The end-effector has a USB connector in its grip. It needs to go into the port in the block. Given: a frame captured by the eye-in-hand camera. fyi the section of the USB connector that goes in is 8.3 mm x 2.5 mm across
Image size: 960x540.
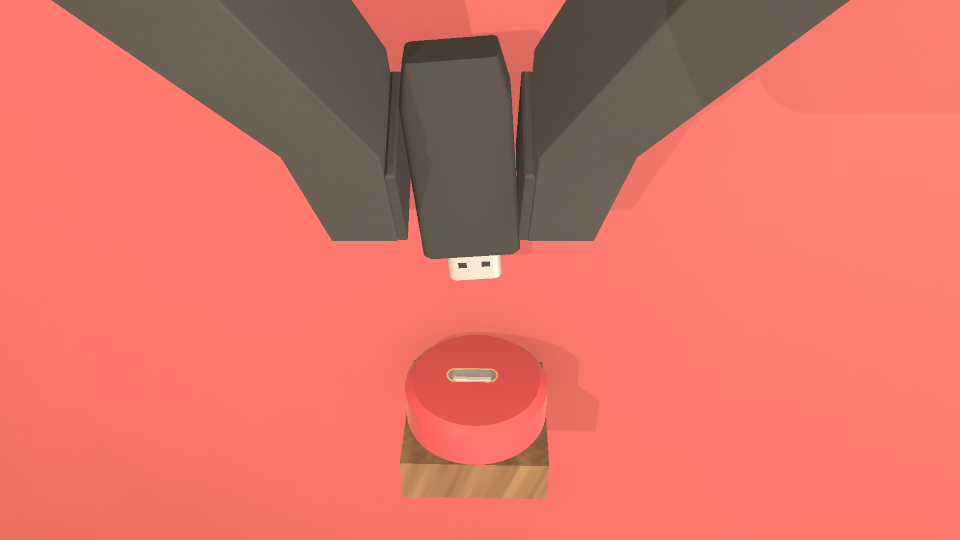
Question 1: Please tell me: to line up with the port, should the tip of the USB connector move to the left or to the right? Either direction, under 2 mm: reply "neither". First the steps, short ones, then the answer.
Tip at (475, 275), port at (472, 375)
Gap along the axis ≈ 22.0 mm
Pushed straight in, it lands at (476, 373)
Its miss has a component of 4.1 px to the right
Scale that way ≈ 5.61 px/mm
Offset = 4.1 / 5.61 = 0.7 mm
Answer: neither
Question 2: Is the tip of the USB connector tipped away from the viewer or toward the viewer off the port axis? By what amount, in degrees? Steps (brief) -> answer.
If it were straight, the USB connector would be seen about 53° from end-on
It's seen about 48° from end-on
Its tail end leans 53 - 48 = 5° toward the viewer, so its tip points away from the viewer
Answer: 5 degrees away
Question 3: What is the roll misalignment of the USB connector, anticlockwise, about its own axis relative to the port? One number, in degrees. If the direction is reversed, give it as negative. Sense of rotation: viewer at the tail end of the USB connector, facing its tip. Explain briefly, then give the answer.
Across its tip, its midline runs from (450, 276) to (501, 273)
Matched to the port, that would run from (450, 276) to (501, 274)
So it's rolled about 1° anticlockwise
Answer: 1
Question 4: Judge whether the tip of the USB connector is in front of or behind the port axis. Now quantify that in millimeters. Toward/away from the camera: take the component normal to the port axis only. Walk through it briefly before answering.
Tip at (475, 275), port at (472, 375)
Gap along the axis ≈ 22.0 mm
Pushed straight in, it lands at (476, 373)
Its miss has a component of 1.1 px away from the viewer
Scale that way ≈ 3.97 px/mm
Offset = 1.1 / 3.97 = 0.3 mm
Answer: 0.3 mm behind
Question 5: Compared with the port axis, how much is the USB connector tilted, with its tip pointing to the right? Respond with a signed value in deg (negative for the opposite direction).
5
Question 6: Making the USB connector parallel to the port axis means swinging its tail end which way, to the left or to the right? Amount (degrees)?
5 degrees right
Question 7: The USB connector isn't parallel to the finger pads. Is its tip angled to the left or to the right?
Right
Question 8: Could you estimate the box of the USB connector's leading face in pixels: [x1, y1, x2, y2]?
[450, 268, 501, 281]
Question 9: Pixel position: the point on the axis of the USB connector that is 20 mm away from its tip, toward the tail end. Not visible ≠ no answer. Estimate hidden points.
(464, 171)
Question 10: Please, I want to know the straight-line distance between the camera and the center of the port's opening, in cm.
13.3 cm
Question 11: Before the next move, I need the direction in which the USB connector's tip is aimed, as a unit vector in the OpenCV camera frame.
[0.08, 0.75, 0.66]
